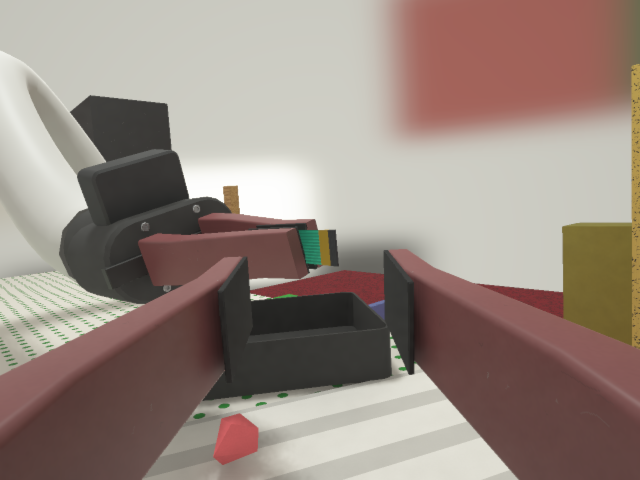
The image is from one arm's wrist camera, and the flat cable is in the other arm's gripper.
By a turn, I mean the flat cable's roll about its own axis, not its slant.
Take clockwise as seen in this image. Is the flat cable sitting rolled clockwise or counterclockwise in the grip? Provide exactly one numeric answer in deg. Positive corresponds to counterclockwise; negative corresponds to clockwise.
-13
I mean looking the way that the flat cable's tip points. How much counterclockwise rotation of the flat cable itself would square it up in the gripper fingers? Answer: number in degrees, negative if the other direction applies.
-13
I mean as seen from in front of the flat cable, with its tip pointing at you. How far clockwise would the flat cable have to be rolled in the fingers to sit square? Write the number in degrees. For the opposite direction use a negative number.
-13
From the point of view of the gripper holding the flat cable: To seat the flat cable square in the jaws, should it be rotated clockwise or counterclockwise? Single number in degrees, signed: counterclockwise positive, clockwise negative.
-13
